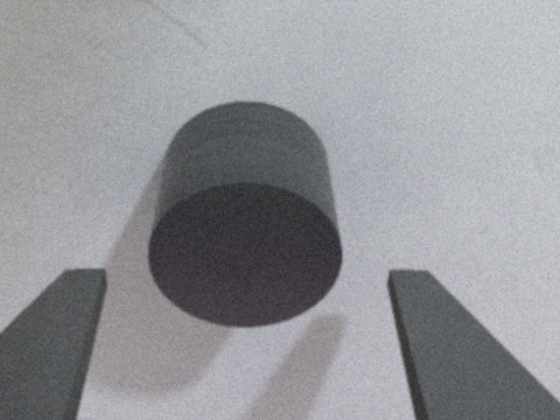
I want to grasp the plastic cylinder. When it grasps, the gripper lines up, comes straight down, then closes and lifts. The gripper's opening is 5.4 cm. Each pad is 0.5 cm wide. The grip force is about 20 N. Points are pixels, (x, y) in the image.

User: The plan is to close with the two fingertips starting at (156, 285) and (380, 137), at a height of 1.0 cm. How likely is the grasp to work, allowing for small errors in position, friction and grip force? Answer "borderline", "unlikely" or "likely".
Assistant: likely
